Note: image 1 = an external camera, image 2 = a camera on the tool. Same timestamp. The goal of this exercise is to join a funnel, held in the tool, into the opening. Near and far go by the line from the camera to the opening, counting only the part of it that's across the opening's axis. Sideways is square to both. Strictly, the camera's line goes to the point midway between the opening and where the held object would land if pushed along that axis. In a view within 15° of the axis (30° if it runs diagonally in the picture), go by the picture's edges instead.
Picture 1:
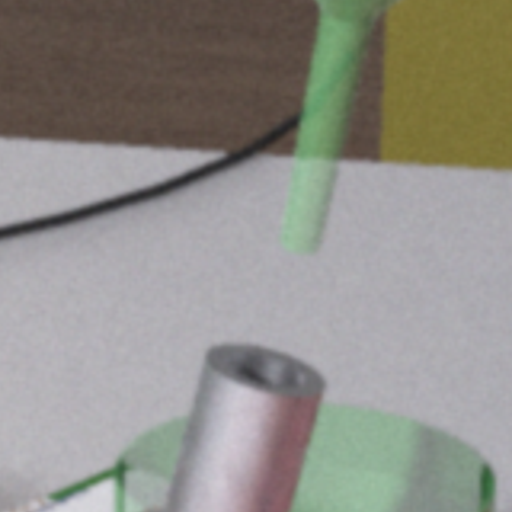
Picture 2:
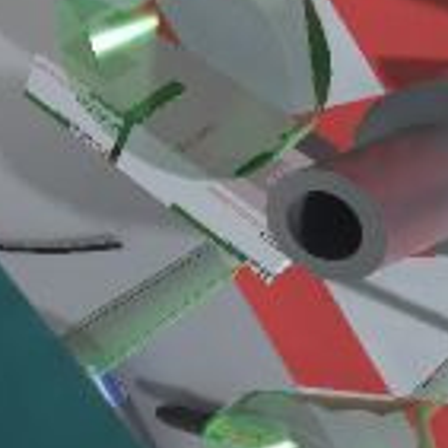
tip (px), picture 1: [300, 244]
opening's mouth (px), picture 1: [265, 370]
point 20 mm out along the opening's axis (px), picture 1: [303, 234]
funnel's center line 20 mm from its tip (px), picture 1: [327, 112]
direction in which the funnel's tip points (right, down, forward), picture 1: [-0.16, 0.88, 0.46]
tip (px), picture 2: [219, 259]
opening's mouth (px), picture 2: [322, 225]
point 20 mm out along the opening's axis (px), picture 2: [223, 269]
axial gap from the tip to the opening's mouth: 17.7 mm
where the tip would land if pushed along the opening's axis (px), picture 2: [306, 222]
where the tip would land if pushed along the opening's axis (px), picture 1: [266, 364]
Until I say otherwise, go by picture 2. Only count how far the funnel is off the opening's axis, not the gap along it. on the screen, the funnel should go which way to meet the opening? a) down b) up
a
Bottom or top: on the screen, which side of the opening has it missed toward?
top
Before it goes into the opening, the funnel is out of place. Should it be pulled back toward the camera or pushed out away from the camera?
Pulled back
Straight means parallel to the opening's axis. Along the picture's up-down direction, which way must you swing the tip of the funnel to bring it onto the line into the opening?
Downward
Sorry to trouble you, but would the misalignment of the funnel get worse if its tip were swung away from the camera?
Yes
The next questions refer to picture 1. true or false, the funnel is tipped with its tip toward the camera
false
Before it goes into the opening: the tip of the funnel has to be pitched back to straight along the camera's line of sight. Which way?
Toward the lens
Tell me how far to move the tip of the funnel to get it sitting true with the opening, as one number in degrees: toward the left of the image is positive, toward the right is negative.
3°
